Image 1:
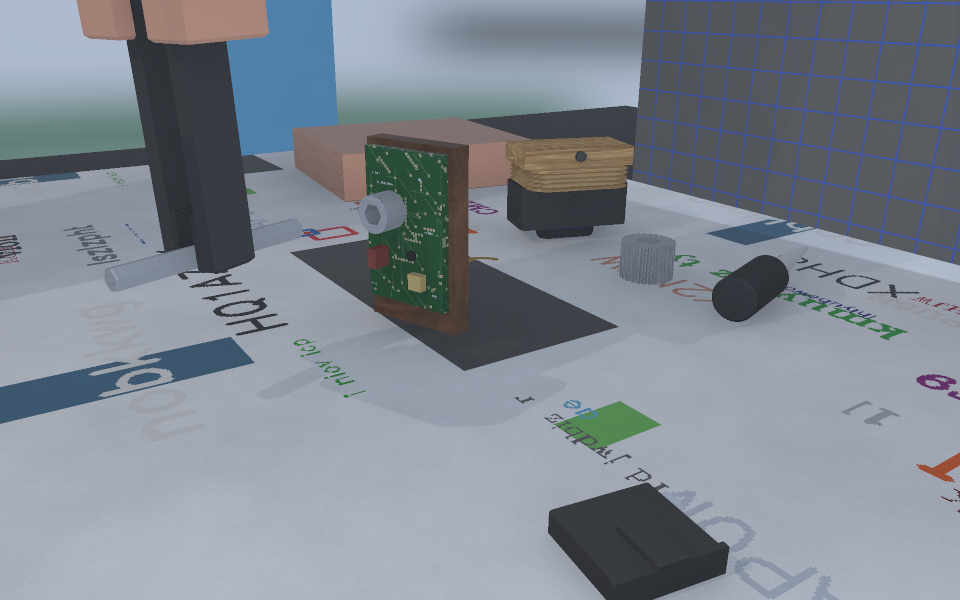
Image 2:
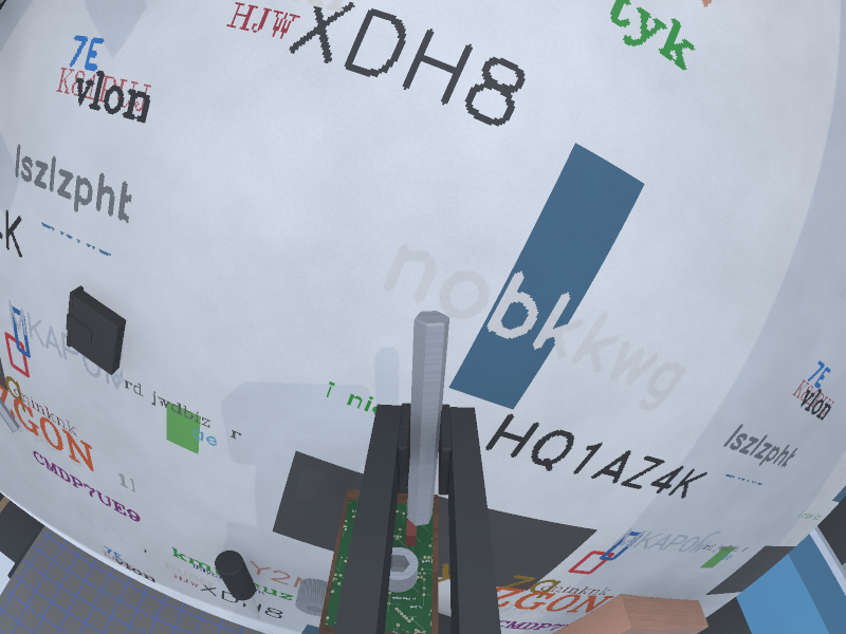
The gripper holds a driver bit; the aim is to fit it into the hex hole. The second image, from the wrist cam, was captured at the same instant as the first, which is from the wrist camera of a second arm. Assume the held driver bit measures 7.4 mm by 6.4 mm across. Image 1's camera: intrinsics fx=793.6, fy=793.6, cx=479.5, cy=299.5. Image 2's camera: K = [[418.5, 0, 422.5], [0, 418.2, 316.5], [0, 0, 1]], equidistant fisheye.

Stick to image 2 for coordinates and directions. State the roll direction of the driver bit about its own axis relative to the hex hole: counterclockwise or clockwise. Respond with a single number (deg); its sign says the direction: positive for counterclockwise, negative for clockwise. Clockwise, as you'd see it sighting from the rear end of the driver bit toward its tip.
14

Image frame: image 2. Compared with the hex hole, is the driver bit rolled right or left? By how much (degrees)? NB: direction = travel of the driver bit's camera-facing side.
right, 14 degrees

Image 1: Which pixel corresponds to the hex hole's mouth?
[372, 214]

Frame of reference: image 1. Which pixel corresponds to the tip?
[296, 228]

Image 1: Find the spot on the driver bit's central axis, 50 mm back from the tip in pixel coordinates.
[161, 266]

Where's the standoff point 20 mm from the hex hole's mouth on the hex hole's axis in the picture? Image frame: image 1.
[331, 226]

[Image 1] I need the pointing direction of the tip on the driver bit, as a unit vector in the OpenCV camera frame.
[0.59, -0.28, 0.76]

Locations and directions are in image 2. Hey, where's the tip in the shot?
[419, 517]

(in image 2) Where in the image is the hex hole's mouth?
[397, 563]

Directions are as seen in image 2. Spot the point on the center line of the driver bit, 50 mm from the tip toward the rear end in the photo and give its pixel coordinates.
[428, 380]

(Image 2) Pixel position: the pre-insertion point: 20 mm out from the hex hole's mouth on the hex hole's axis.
[397, 532]

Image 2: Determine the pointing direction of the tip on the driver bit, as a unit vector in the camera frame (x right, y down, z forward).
[-0.04, 0.90, 0.44]

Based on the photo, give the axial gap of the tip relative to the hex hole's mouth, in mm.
29.7 mm

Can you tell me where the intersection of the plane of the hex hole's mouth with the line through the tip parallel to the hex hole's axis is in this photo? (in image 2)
[416, 565]

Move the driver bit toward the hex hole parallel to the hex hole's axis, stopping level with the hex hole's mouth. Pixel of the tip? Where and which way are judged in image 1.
[359, 210]

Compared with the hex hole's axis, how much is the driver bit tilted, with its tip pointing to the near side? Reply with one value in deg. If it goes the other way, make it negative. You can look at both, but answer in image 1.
0
